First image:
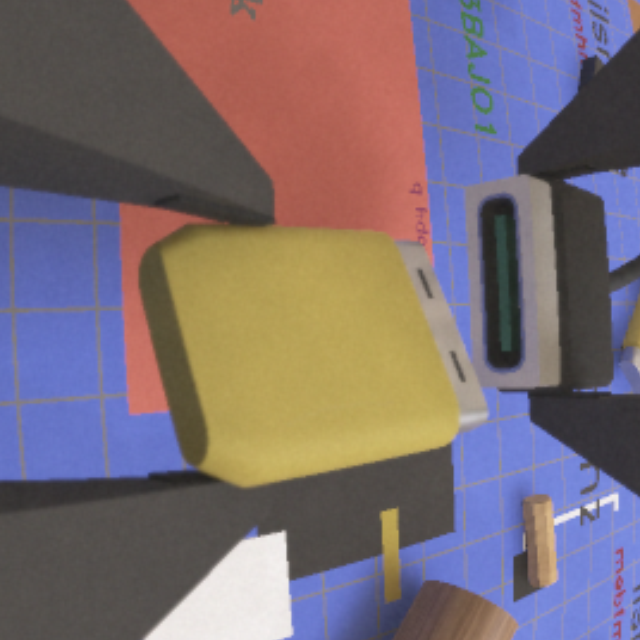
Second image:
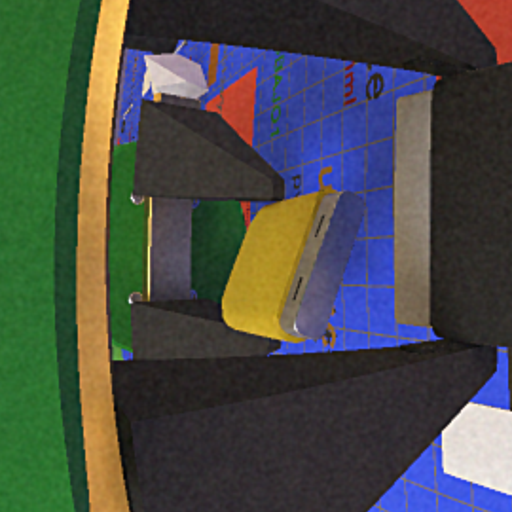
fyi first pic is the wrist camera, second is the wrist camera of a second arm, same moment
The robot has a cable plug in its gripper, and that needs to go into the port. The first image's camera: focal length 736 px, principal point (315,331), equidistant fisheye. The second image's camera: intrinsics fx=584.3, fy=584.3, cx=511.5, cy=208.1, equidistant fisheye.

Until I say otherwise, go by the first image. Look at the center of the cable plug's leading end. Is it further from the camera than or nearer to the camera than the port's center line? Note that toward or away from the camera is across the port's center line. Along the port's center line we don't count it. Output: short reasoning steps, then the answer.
The first image: leading end at (441,333), port at (501,282)
The second image: leading end at (331,263), port at (424,210)
Let g be the gap along the axis, d the offset away from the first image's camera, and s the offset downward in the first image
s ≈ 9.8 mm
In the first image it looks 8.7 mm out along the axis: 0.53 g + 0.85 d - 0.05 s = 8.7
In the second image it looks 20.4 mm out along the axis: 0.71 g - 0.7 d - 0.04 s = 20.4
Solving: g = 24.7 mm, d = -4.6 mm
=> nearer
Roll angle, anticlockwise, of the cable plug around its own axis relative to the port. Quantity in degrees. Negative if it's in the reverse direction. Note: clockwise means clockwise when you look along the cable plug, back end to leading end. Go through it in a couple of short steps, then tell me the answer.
Across its leading end, its midline runs from (406,247) to (477,428)
Matched to the port, that would run from (433,233) to (447,434)
So it's rolled about 23° anticlockwise
=> 23
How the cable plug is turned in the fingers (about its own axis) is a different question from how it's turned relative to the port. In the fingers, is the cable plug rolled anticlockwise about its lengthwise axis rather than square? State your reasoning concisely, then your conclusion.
Across its leading end, its midline runs from (406,247) to (477,428)
Square in the fingers, that would run from (432,233) to (447,434)
So it's rolled about 23° anticlockwise
=> yes
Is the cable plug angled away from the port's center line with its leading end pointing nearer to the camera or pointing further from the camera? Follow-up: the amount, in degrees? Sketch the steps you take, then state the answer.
If it were straight, the cable plug would be seen about 36° from end-on
It's seen about 43° from end-on
Its back end leans 43 - 36 = 7° further from the camera, so its leading end points nearer to the camera
=> 7 degrees nearer
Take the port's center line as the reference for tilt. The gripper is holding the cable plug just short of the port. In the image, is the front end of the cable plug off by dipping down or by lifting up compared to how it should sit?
up
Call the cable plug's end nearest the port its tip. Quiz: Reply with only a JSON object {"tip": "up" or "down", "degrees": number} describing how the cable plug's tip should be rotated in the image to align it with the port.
{"tip": "down", "degrees": 4}
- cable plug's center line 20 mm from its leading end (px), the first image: (346,340)
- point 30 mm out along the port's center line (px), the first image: (402,270)
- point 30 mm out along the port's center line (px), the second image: (328,215)
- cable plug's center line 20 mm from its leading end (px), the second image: (290,265)
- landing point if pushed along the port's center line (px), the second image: (412,267)
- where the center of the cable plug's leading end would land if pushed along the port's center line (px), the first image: (517,335)
